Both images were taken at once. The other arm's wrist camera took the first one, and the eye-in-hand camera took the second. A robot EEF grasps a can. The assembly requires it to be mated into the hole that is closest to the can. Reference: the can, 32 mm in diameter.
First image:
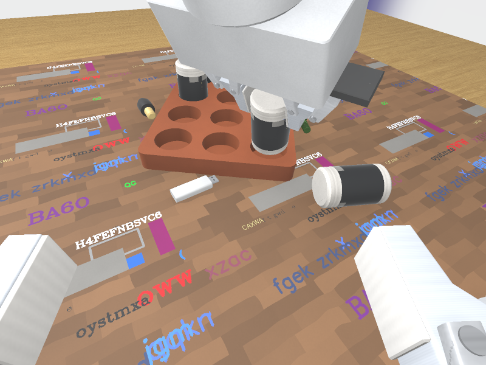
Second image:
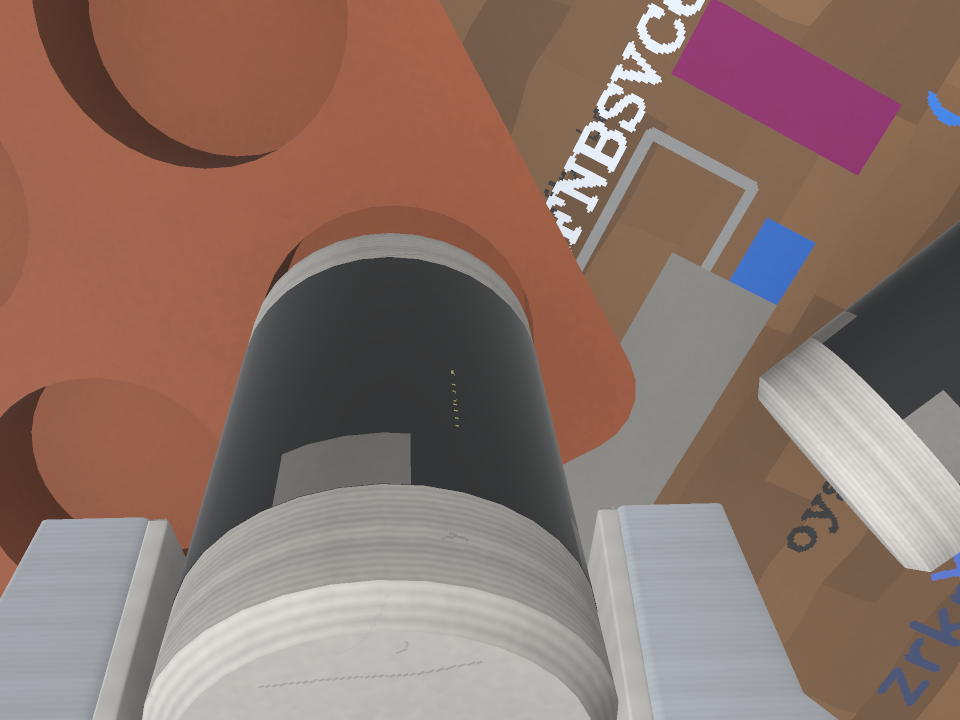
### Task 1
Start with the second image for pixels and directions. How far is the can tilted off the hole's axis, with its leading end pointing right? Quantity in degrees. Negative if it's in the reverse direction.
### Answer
-6

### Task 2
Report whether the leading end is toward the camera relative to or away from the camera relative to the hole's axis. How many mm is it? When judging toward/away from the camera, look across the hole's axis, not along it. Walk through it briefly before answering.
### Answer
The second image: leading end at (394, 351), hole at (397, 342)
The first image: leading end at (269, 141), hole at (268, 147)
Let g be the gap along the axis, d the offset away from the second image's camera, and s the offset to the right in the second image
s ≈ -0.2 mm
In the second image it looks 1.1 mm out along the axis: 0.31 g + 0.95 d = 1.1
In the first image it looks 4.5 mm out along the axis: 0.8 g - 0.47 d - 0.37 s = 4.5
Solving: g = 5.2 mm, d = -0.5 mm
Answer: 0.5 mm toward

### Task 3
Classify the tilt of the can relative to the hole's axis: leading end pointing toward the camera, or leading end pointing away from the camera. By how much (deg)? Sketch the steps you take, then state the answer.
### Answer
If it were straight, the can would be seen about 19° from end-on
It's seen about 33° from end-on
Its back end leans 33 - 19 = 14° away from the camera, so its leading end points toward the camera
Answer: 14 deg toward
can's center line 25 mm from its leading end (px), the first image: (270, 121)
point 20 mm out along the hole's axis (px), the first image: (271, 128)
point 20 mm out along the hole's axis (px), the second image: (385, 403)
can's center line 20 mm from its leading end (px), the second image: (392, 463)
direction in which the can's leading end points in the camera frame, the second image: [-0.07, -0.55, 0.83]
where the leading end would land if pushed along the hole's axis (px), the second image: (397, 338)
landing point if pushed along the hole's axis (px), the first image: (269, 146)
